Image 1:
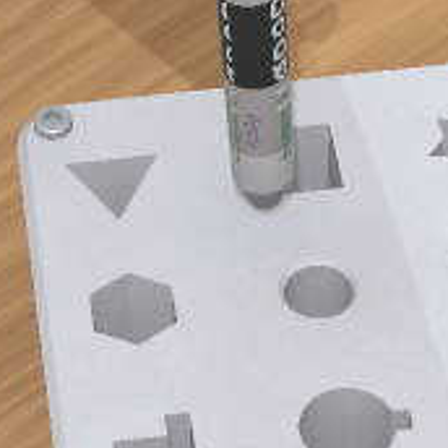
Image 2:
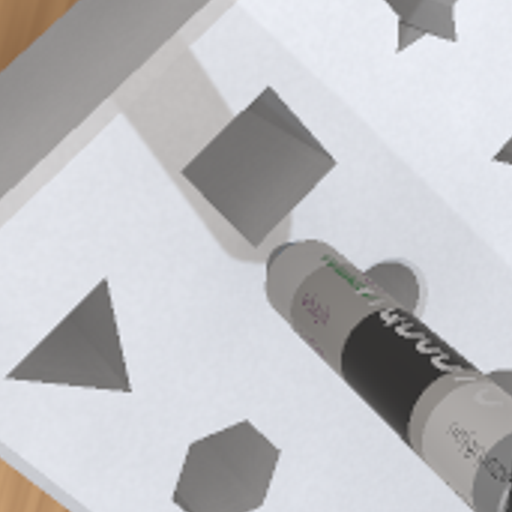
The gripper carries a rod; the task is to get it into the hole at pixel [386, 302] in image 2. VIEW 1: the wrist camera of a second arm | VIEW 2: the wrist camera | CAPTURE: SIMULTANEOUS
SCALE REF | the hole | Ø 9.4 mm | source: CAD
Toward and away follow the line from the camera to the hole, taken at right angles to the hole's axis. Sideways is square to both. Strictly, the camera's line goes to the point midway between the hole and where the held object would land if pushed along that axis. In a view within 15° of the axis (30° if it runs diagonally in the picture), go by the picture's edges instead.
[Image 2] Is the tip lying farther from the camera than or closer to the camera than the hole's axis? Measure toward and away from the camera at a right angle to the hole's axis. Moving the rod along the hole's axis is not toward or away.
closer

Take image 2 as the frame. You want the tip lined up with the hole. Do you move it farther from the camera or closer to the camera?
farther

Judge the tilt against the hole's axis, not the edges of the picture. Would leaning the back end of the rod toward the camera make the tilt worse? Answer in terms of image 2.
Yes

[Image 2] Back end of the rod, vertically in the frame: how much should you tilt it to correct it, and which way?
3°, up
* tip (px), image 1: (265, 198)
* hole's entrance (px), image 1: (318, 287)
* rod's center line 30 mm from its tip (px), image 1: (253, 29)
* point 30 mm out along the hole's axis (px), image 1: (323, 127)
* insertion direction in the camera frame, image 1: [0.01, 0.54, 0.84]
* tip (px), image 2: (286, 262)
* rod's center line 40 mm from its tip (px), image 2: (469, 430)
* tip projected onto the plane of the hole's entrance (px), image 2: (276, 254)
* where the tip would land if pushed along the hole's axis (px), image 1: (265, 209)
